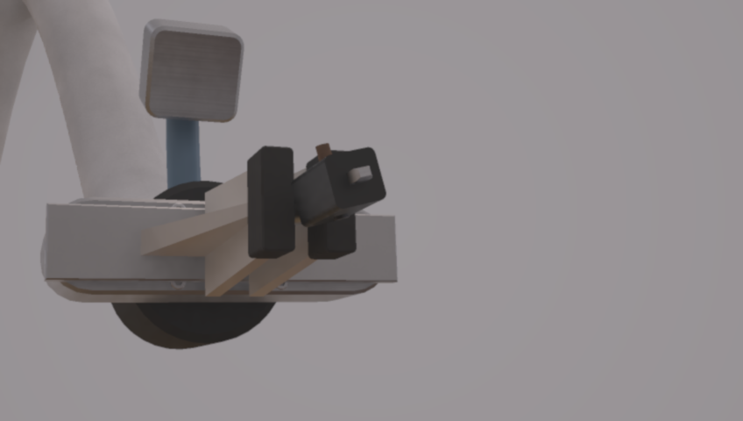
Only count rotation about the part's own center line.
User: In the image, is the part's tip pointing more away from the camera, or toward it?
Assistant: toward

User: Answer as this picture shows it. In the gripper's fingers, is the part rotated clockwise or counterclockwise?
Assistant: counterclockwise
